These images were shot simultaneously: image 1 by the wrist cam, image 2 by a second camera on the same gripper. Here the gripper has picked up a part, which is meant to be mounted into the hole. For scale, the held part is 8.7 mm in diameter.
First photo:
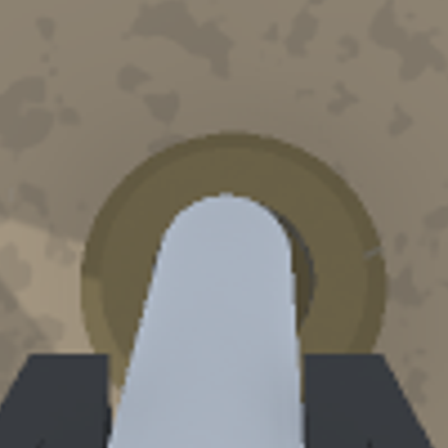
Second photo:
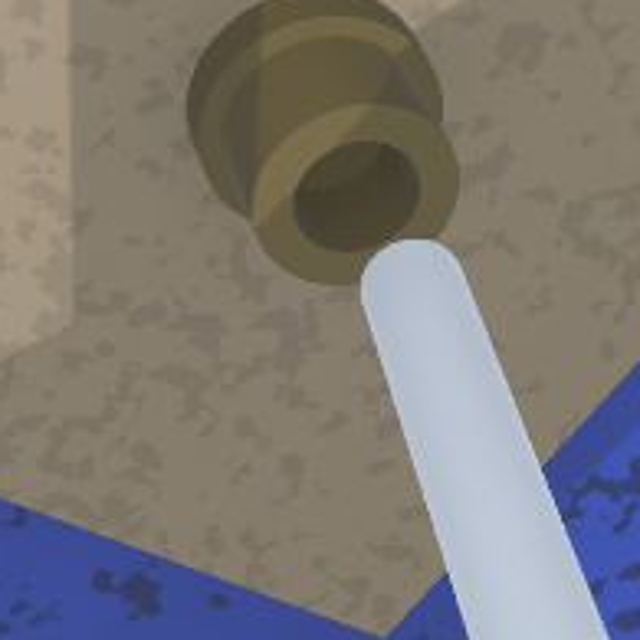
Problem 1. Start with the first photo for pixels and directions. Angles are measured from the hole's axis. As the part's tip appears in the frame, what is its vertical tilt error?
Tip tilted up

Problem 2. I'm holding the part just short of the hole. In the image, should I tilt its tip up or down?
Down

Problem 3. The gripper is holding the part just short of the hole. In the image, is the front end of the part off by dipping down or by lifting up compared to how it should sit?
up

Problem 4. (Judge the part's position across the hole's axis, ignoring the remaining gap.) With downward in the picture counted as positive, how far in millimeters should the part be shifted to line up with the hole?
+0.8 mm
